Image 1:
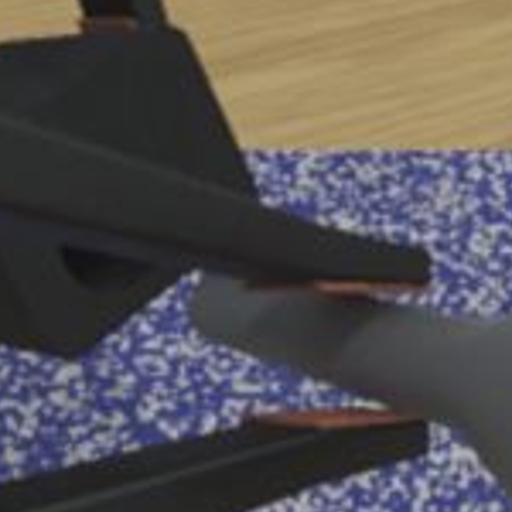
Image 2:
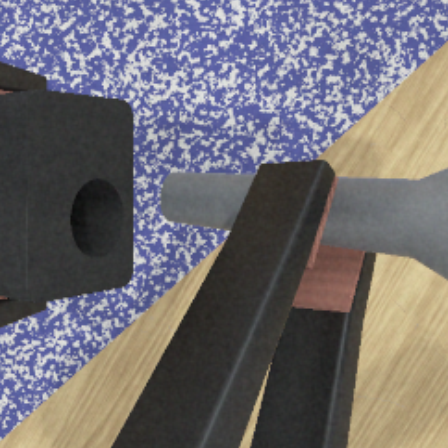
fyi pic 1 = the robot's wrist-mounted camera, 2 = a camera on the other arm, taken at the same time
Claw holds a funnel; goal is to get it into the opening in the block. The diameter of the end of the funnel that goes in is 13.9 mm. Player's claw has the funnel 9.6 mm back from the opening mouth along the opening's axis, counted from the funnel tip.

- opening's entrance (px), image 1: (111, 233)
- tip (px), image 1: (219, 304)
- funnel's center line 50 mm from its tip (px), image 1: (488, 381)
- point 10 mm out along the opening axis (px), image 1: (155, 237)
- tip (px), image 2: (173, 196)
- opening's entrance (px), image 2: (98, 218)
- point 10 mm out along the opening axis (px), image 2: (134, 220)
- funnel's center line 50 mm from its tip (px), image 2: (419, 219)
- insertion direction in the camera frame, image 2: [-0.73, 0.00, 0.69]
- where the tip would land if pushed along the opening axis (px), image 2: (139, 195)
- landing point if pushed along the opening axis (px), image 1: (177, 299)

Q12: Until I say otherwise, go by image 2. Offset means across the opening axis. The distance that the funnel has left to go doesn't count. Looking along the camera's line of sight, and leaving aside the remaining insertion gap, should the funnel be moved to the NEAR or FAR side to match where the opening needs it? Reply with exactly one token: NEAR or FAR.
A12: NEAR

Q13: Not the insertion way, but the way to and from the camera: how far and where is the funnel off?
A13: 13.9 mm too far from the camera

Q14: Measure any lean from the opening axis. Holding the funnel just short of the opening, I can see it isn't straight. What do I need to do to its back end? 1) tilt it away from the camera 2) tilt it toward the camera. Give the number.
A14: 2

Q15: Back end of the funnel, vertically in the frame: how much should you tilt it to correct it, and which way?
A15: 3°, up

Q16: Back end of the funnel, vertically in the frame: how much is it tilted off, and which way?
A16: 3°, down

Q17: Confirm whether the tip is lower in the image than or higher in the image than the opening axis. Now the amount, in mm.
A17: higher, 5.3 mm

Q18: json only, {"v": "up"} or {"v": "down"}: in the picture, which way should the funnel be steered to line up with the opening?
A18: {"v": "down"}

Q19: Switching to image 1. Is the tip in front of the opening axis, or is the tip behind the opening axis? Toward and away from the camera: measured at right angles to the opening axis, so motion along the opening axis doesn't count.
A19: behind
